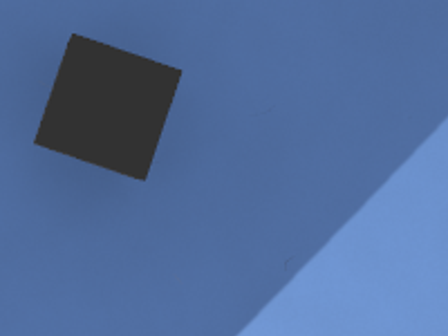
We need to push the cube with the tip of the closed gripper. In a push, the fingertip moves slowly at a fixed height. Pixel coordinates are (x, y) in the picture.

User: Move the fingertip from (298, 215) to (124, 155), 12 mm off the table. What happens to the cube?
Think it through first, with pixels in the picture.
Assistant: In the picture, it goes mostly left.
The center of mass is at (105, 108).
The push's line passes below the center of mass.
Pushing left, below the center of mass, turns it clockwise.
Answer: It slides, and turns clockwise by about 30° (seen from above).
